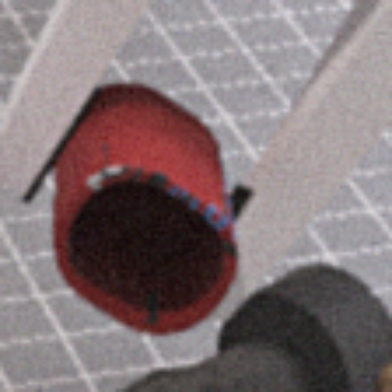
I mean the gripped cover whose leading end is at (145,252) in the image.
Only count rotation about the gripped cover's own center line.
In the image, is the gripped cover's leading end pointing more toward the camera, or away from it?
toward

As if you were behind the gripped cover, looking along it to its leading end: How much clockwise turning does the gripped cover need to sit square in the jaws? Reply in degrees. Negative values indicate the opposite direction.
0
